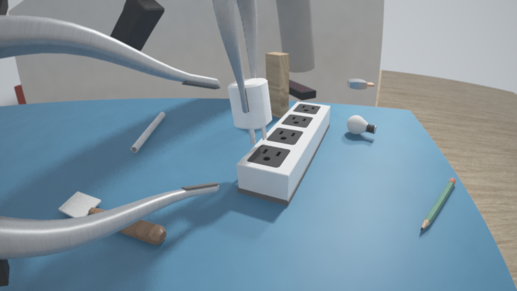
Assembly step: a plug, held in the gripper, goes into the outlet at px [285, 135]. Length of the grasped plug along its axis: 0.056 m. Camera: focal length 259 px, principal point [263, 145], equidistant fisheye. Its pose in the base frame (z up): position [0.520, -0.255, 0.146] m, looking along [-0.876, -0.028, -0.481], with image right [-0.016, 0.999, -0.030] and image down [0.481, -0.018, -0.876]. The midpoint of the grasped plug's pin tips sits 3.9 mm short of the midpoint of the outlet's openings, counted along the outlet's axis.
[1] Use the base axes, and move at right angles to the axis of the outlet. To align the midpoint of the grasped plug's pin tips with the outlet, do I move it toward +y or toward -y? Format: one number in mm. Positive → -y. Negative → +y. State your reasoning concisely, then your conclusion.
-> Move to the right ≈ 28.0 mm, along [0.00, 1.00, 0.00]
Move further from the camera ≈ 17.7 mm, along [-1.00, 0.00, 0.00]
y: 28.0 × 1.0 + 17.7 × 0.0 = 28.0 mm
So: -28.0

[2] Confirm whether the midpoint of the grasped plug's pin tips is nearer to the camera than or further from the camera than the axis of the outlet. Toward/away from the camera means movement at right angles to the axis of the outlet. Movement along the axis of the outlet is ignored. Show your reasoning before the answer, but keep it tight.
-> Leading end at [256, 140], outlet at [285, 135]
Gap along the axis ≈ 3.9 mm
Pushed straight in, it lands at [256, 144]
Its miss has a component of 8.5 px nearer to the camera
Scale that way ≈ 0.48 px/mm
Offset = 8.5 / 0.48 = 17.7 mm
So: Nearer

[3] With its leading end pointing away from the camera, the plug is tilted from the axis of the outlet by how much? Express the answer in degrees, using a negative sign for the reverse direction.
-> -3

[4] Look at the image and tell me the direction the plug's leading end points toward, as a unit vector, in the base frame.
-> [0.06, 0.10, -0.99]

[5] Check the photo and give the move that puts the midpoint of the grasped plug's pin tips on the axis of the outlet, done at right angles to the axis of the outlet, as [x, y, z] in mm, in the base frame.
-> [-17.6, 28.1, 0.0]

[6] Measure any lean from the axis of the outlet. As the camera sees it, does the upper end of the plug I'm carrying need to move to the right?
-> Yes

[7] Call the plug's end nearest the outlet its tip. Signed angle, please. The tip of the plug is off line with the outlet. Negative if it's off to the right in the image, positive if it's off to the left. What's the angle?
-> -6°

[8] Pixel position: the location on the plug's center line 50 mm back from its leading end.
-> [248, 88]

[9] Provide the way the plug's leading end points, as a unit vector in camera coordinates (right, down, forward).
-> [0.13, 0.90, 0.42]
